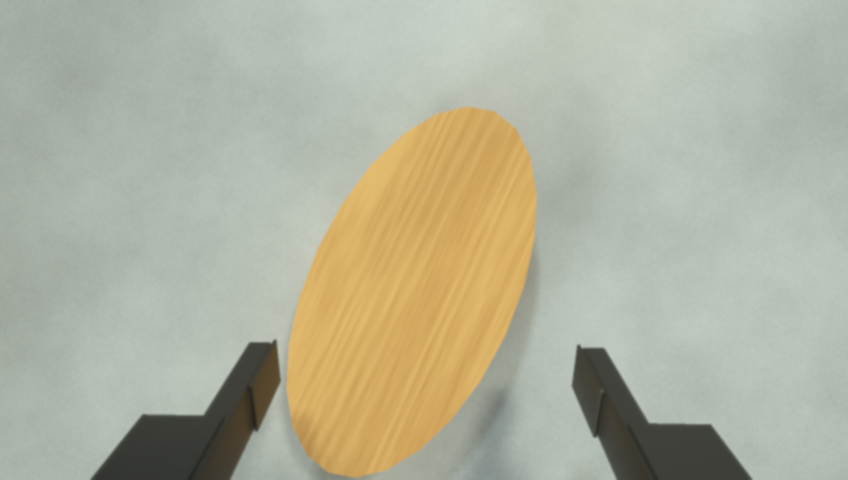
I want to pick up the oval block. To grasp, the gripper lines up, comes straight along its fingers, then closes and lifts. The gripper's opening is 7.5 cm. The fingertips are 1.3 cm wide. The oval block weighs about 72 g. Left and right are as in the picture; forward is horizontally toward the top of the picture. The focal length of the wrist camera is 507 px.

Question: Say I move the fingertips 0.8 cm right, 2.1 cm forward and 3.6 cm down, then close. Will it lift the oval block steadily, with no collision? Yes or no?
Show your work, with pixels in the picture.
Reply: Open fingertips: (334, 268) and (565, 272)
Their height above the table: 0.7 cm
Way in: a finger hits the oval block at (324, 311).
Answer: No
